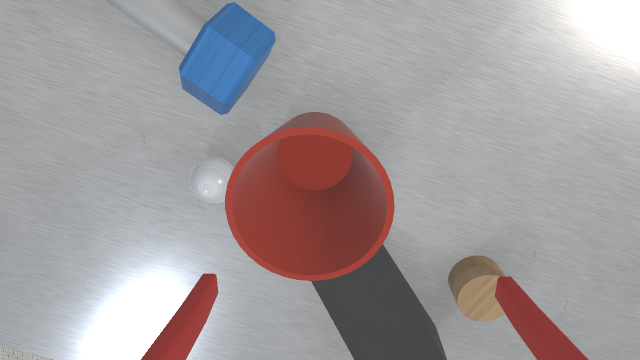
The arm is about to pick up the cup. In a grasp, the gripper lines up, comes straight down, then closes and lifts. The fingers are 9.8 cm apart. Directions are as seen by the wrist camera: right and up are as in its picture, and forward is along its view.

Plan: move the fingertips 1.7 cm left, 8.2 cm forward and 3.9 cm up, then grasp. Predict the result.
It's held firmly, and lifts cleanly.

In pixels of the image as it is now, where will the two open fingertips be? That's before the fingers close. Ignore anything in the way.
(223, 176) and (402, 177)

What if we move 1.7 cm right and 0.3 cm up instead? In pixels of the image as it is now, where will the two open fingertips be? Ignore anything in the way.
(266, 274) and (546, 278)

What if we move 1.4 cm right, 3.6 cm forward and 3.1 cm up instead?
(269, 194) and (493, 196)

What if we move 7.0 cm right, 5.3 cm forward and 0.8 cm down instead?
(389, 274) and (596, 276)

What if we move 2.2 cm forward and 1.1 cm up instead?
(230, 244) and (473, 247)

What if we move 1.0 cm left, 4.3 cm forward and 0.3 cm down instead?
(217, 267) and (433, 269)

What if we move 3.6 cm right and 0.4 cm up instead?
(320, 273) and (600, 276)

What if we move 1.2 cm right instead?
(250, 284) and (530, 287)

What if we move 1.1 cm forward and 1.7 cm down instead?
(224, 321) and (483, 325)
